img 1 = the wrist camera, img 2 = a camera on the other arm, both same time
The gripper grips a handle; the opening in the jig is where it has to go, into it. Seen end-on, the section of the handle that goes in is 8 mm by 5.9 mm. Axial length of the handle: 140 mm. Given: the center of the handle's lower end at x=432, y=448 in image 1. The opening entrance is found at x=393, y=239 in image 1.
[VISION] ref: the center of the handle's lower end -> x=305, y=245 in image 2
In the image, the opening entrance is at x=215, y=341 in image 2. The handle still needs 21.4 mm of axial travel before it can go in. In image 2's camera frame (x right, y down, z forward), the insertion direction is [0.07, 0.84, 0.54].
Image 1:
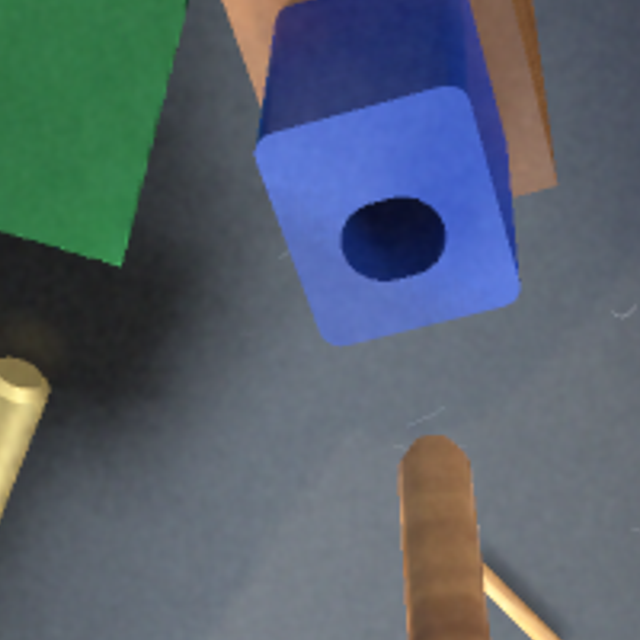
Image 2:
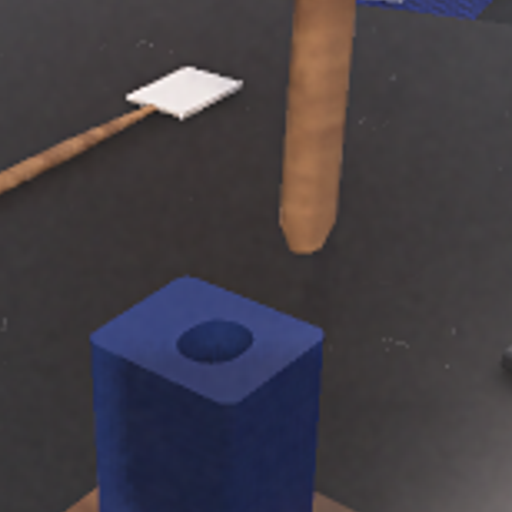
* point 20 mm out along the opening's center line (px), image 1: x=391, y=331
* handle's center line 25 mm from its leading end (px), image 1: x=444, y=590
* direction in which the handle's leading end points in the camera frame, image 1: [-0.04, -0.67, 0.74]
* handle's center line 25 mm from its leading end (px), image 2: x=319, y=68
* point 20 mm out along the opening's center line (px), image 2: x=216, y=223
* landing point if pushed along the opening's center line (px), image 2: x=298, y=376
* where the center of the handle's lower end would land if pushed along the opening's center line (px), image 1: x=431, y=345
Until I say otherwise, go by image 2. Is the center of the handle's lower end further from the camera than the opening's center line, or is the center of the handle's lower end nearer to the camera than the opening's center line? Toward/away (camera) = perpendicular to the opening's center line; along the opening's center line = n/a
nearer
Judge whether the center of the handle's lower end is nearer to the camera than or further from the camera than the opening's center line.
nearer
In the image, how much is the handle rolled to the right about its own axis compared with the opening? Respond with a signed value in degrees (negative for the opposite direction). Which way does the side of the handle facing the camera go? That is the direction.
-13
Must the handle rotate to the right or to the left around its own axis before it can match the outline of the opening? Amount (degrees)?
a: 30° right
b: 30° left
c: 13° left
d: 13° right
d
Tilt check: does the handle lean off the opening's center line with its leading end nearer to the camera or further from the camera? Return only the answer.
nearer
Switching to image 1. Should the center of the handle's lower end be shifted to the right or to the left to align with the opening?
left
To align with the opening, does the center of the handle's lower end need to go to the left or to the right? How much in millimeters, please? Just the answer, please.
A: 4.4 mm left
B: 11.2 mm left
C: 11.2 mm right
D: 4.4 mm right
A
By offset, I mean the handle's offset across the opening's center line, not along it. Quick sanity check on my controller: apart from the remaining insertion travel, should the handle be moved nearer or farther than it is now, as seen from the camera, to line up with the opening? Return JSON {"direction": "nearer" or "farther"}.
{"direction": "nearer"}
